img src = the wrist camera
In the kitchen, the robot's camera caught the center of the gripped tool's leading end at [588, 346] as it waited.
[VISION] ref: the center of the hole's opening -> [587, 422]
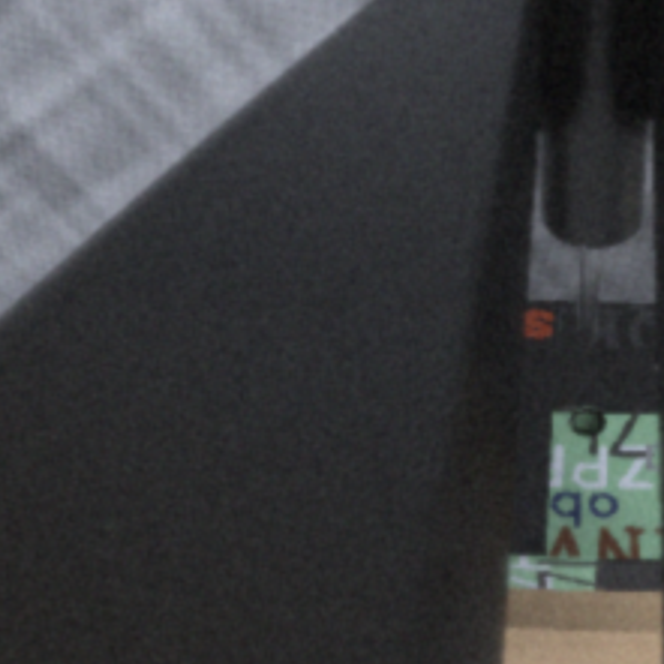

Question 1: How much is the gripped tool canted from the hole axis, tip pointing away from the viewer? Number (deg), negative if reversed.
0.5
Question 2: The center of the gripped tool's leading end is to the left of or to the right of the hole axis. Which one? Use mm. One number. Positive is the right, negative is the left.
-0.2
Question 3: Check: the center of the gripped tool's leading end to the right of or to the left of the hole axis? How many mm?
0.2 mm left
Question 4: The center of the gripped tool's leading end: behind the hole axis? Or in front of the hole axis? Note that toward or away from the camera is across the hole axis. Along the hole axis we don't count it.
behind
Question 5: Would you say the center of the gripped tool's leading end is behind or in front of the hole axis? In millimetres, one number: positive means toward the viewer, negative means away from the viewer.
-3.3
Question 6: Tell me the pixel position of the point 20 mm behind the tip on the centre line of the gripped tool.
[592, 217]
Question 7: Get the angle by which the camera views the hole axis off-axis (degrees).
36.6
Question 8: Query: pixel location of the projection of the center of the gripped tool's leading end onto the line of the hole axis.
[589, 368]
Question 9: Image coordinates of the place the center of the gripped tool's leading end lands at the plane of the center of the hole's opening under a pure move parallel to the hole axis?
[586, 400]
